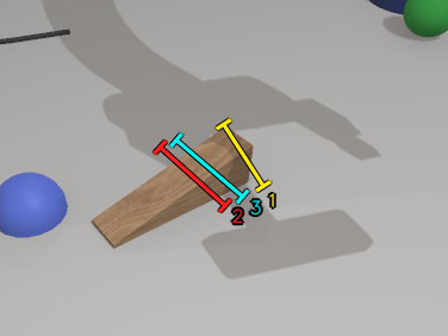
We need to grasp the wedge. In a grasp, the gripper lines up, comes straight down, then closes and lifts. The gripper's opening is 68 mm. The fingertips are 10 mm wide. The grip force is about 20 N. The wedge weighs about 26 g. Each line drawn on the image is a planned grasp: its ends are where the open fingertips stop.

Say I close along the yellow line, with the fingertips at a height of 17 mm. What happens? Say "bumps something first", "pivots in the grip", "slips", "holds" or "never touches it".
slips
